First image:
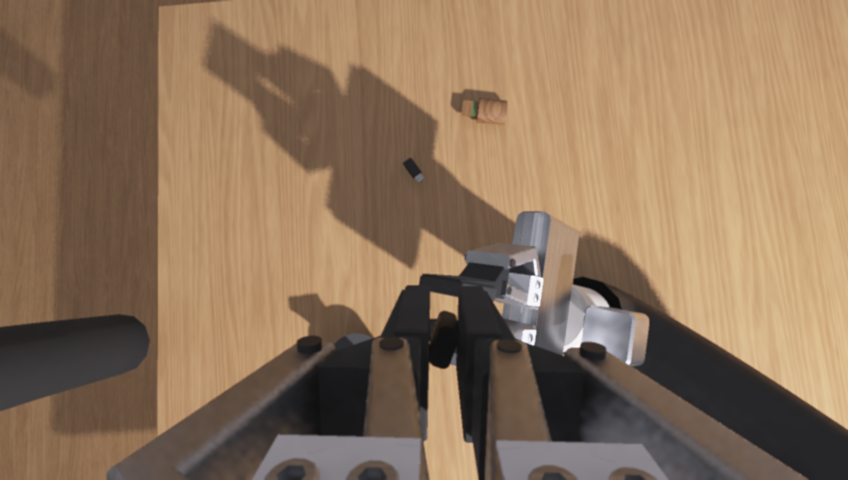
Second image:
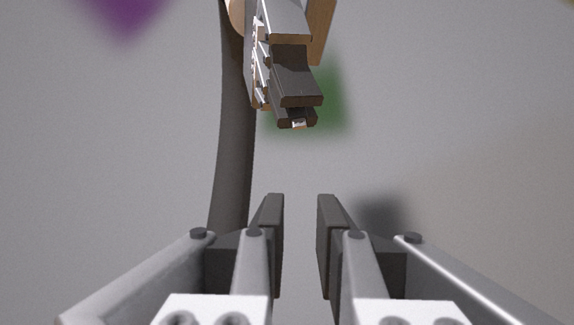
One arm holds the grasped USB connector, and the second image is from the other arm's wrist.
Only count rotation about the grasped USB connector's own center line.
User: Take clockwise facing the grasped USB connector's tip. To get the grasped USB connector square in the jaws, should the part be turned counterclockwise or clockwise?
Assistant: clockwise

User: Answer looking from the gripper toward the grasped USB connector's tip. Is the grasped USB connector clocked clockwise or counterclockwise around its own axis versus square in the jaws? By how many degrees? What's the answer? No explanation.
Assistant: clockwise, 17.7 degrees

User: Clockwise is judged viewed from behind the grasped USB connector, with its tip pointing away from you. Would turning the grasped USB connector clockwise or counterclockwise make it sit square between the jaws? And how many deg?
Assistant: counterclockwise, 17.7 degrees

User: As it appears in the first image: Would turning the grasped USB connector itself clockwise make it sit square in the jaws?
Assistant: no

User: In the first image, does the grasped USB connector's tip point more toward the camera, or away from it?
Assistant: away
